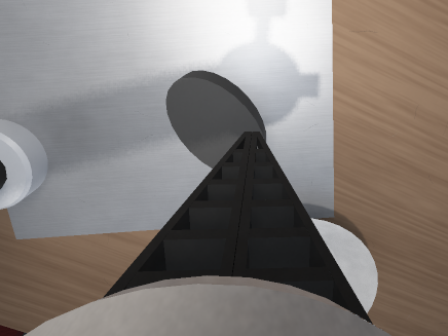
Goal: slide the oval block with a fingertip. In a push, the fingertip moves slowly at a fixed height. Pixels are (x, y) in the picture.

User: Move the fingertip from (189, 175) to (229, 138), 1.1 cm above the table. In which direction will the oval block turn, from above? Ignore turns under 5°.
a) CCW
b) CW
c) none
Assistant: a
